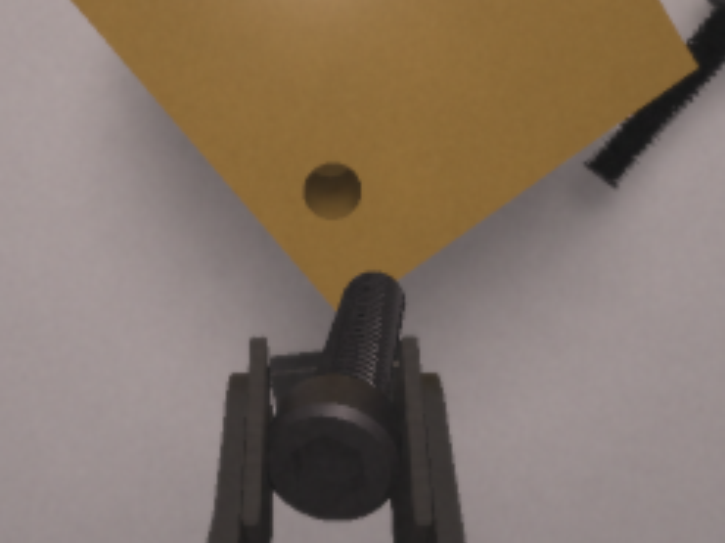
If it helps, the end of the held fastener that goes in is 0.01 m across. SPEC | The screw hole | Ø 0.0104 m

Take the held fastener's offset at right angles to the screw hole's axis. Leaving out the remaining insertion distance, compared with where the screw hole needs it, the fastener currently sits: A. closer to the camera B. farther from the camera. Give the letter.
B
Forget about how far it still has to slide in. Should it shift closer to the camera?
Yes
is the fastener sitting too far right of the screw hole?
yes
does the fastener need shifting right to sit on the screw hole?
no
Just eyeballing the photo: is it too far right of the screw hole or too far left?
It's too far right.
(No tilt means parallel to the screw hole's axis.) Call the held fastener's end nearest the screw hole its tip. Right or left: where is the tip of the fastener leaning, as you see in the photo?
right
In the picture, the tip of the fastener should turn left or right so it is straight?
left
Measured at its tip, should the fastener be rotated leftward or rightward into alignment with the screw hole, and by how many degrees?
Leftward, 9°
